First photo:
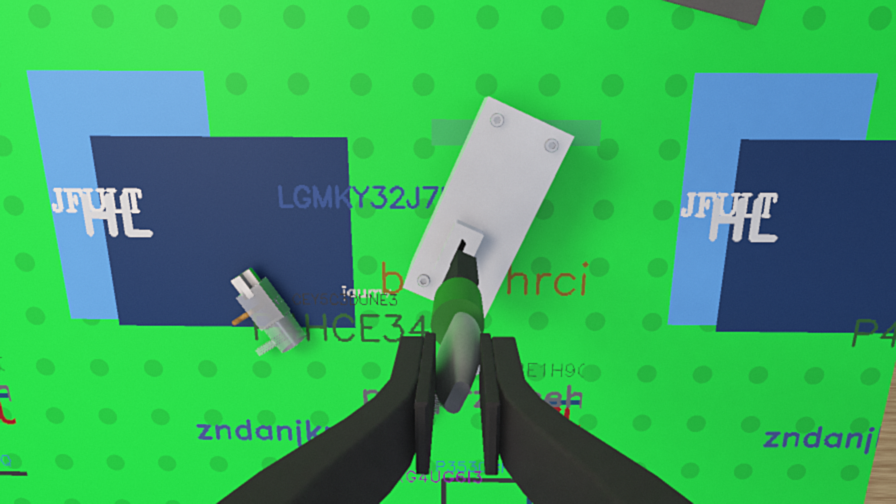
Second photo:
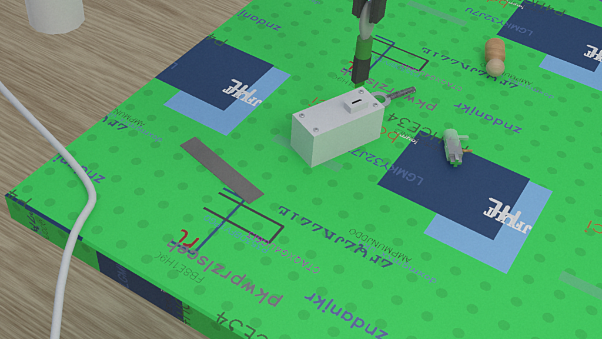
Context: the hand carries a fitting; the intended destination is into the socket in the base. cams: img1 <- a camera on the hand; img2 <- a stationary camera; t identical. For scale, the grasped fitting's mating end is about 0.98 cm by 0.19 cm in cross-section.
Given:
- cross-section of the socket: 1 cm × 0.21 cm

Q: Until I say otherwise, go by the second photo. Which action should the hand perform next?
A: It's lined up and straight, so push it straight in.
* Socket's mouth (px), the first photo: (458, 253)
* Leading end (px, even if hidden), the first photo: (458, 266)
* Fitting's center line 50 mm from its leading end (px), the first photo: (457, 332)
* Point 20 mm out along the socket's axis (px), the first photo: (458, 270)
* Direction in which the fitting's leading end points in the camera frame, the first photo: [0.01, -0.26, 0.97]
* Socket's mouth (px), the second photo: (356, 101)
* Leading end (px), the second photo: (358, 86)
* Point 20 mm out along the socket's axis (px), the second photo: (359, 82)
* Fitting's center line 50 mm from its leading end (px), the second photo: (365, 33)
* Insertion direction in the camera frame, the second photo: [-0.06, 0.71, 0.71]
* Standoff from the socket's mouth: 15.9 mm
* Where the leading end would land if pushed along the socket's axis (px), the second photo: (356, 101)
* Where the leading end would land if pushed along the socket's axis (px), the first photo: (458, 253)
